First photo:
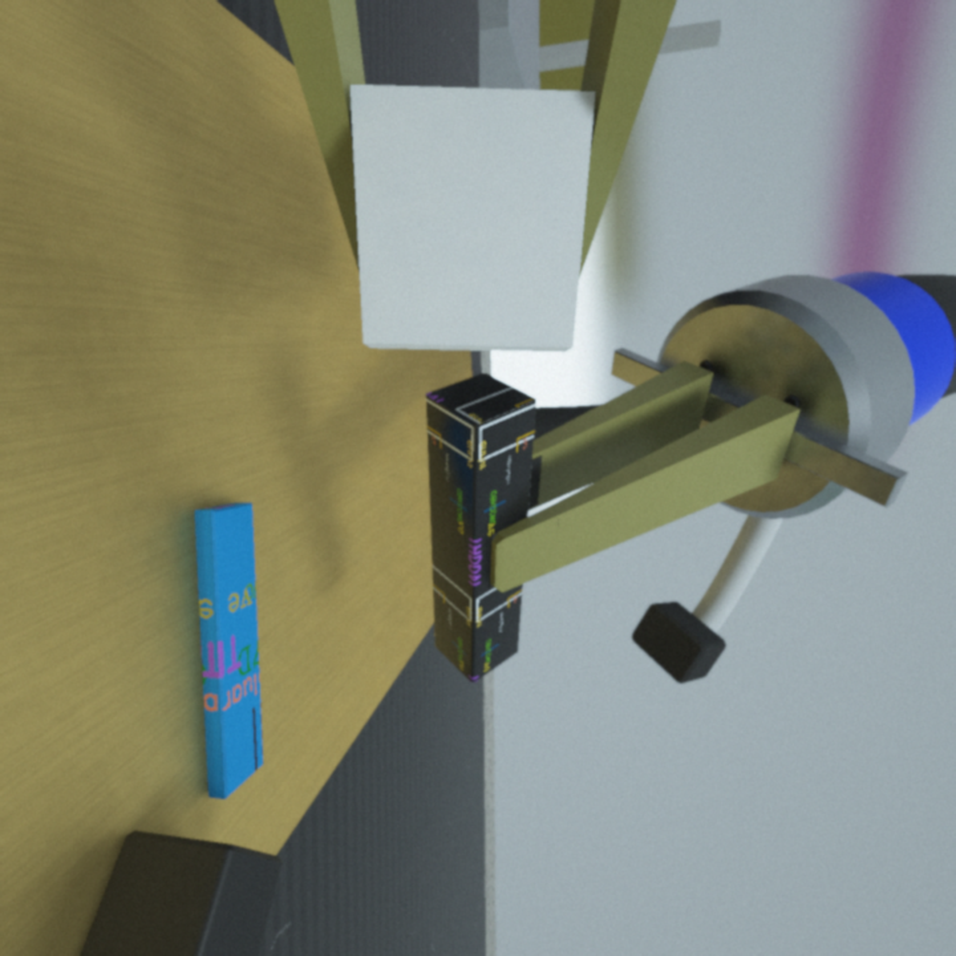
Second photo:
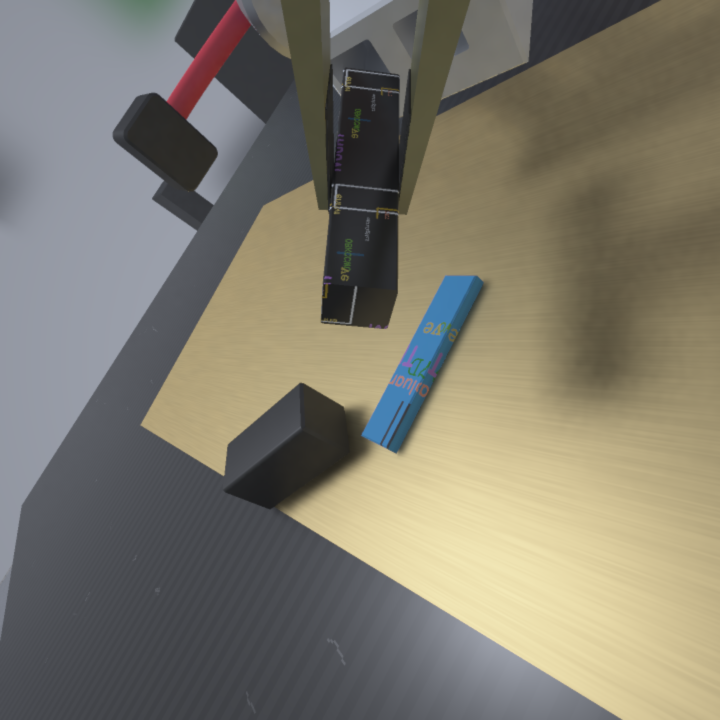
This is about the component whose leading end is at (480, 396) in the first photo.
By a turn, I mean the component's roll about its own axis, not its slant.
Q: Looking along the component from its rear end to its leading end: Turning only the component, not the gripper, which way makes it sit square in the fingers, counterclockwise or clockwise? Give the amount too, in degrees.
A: counterclockwise, 4°
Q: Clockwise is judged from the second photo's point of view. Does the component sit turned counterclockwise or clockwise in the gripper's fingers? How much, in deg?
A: clockwise, 4°
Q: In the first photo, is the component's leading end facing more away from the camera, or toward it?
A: toward
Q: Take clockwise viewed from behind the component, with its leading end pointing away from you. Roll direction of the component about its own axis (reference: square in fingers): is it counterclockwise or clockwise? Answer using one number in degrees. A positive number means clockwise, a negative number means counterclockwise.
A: 4
